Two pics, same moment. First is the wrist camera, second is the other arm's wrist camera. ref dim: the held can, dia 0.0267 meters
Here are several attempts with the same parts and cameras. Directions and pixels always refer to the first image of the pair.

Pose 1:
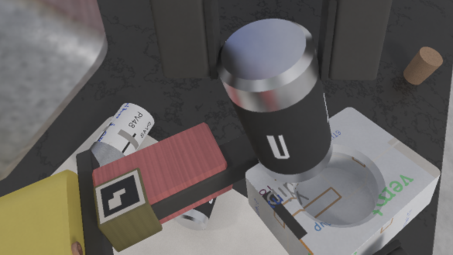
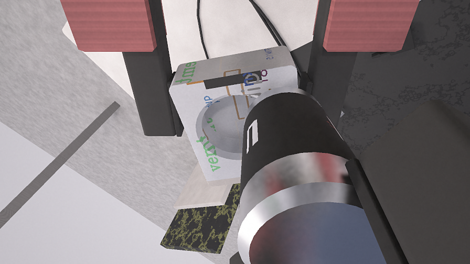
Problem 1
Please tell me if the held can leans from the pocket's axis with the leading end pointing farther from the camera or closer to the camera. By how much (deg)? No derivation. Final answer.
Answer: 10.2 degrees farther
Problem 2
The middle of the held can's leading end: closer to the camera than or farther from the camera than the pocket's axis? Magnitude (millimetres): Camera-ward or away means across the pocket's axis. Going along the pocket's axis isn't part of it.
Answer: 8.2 mm farther
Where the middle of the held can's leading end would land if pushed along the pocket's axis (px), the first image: (295, 157)

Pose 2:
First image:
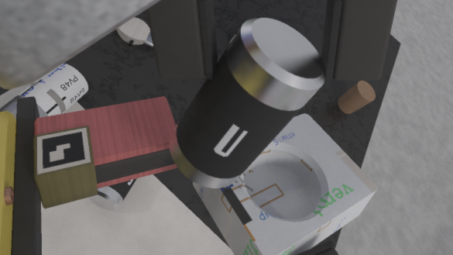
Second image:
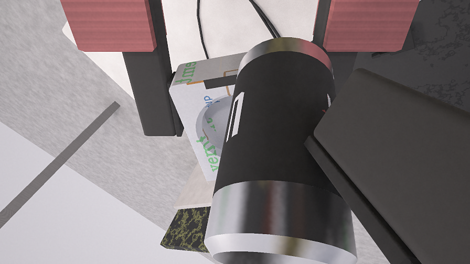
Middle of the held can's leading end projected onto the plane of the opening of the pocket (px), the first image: (202, 163)

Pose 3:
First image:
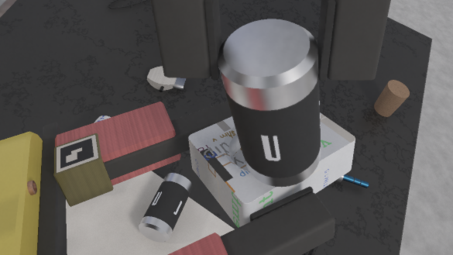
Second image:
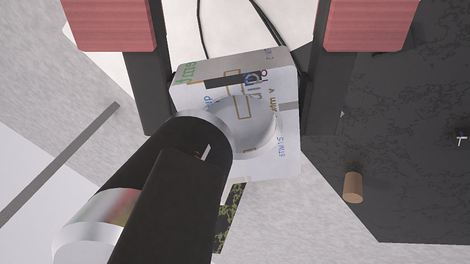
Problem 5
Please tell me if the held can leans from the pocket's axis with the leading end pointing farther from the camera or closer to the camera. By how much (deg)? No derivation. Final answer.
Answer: 14.6 degrees farther
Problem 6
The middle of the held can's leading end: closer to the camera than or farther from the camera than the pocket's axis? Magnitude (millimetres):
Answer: 12.5 mm closer
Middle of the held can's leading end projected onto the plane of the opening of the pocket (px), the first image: (282, 167)

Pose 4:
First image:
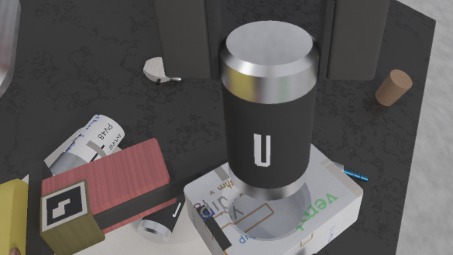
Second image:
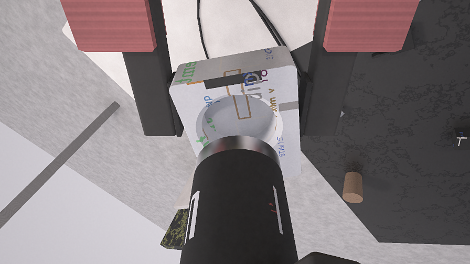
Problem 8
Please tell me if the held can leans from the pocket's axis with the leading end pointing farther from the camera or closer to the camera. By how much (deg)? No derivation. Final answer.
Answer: 0.0 degrees
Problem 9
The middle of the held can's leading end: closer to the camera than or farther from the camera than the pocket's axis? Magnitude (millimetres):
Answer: 0.4 mm closer
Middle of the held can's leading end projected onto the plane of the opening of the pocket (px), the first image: (267, 198)

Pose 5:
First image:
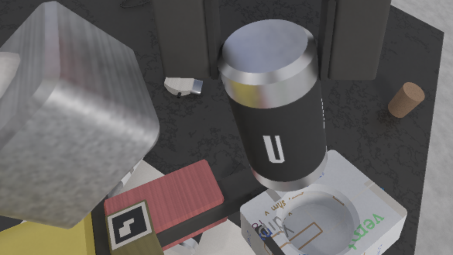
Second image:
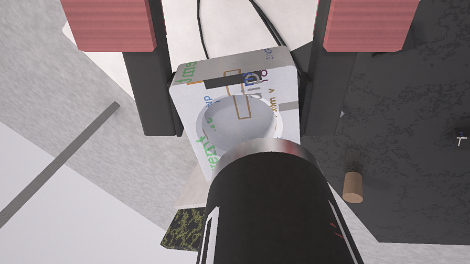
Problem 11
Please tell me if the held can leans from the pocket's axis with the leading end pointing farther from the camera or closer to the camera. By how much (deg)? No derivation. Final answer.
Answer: 7.9 degrees farther
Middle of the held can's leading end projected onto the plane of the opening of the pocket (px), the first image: (285, 216)
